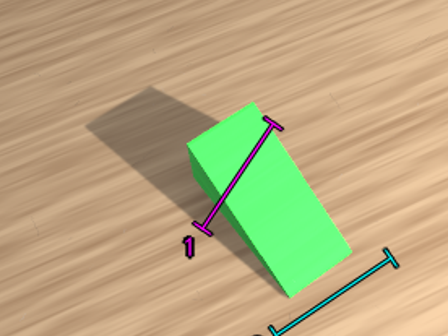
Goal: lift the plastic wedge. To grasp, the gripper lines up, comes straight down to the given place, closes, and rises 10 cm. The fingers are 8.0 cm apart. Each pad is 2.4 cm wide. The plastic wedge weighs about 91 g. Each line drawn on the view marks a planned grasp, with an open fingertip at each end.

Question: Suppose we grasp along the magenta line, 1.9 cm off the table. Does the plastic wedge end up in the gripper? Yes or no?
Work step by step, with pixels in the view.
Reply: Open fingertips: (202, 228) and (273, 123)
Way in: clear.
The fingers overlap it by 2.3 cm from their tips.
Width at the pads: 5.6 cm
Once gripped, the pads press on it about 10° from head-on.
Weight: about 91 g
Center of mass: (256, 187), 1.5 cm horizontally from the middle of where it's gripped
The pads can hold that.
Answer: Yes
